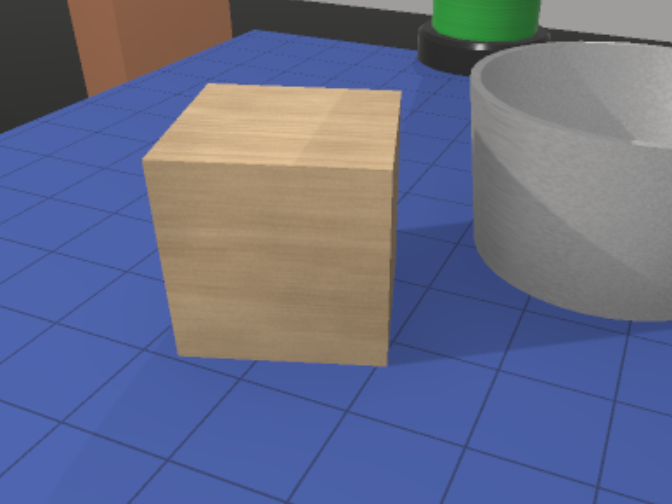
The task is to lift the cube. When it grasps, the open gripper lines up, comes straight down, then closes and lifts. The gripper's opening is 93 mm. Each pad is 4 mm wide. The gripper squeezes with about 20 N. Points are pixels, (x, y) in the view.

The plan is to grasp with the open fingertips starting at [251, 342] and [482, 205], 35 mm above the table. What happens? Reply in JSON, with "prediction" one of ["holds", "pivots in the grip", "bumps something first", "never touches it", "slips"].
{"prediction": "slips"}
